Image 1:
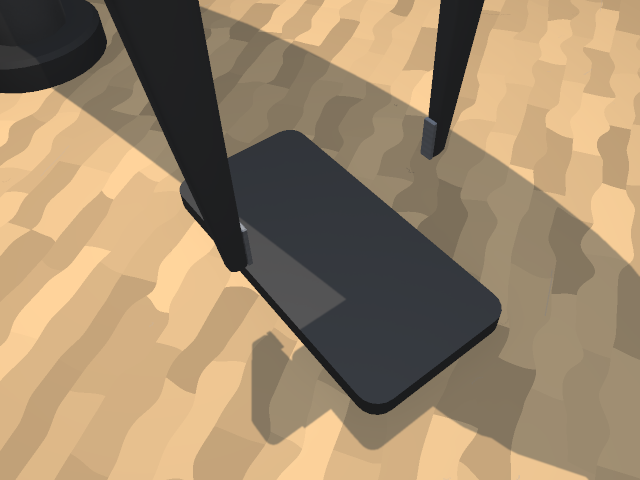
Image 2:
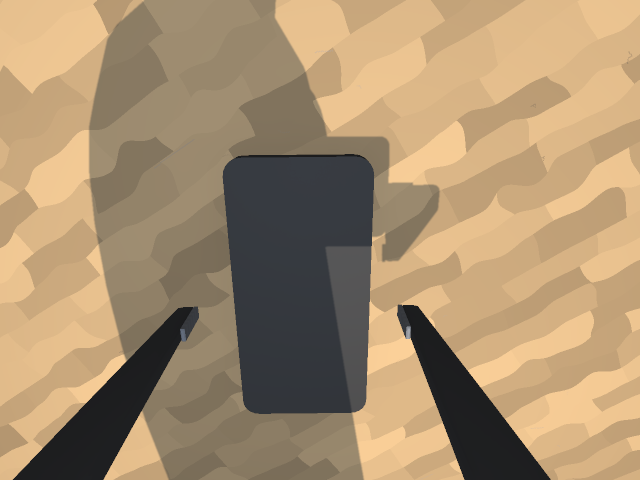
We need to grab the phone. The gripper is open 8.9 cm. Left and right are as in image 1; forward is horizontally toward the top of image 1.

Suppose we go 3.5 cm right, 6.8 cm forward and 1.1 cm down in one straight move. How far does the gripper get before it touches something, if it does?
All the way
